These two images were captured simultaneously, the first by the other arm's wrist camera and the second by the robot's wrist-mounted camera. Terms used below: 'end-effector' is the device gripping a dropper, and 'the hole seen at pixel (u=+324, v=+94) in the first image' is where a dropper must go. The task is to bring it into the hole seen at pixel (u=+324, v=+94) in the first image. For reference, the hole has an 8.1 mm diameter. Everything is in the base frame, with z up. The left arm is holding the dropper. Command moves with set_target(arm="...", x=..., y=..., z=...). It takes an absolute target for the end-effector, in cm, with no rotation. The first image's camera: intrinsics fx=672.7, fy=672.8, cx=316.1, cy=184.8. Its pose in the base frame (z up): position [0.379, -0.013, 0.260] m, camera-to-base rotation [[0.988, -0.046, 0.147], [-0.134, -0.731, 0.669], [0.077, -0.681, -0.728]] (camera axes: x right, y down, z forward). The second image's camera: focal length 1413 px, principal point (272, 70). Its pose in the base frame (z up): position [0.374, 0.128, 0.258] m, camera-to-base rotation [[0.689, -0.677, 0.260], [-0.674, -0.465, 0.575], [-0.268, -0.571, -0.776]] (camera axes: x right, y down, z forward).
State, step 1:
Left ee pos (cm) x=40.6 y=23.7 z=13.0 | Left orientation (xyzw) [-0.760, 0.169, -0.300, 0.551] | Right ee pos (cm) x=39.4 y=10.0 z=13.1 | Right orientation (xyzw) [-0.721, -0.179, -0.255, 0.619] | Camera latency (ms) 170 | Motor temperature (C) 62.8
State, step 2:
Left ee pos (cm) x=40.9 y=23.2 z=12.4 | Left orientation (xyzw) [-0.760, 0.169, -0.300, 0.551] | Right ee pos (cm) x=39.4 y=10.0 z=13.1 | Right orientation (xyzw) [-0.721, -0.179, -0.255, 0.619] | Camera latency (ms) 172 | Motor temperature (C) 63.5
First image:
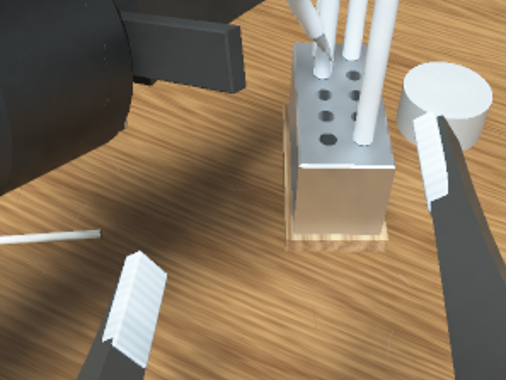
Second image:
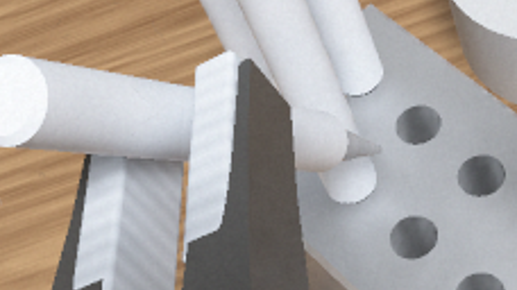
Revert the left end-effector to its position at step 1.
set_target(arm="left", x=40.6, y=23.7, z=13.0)
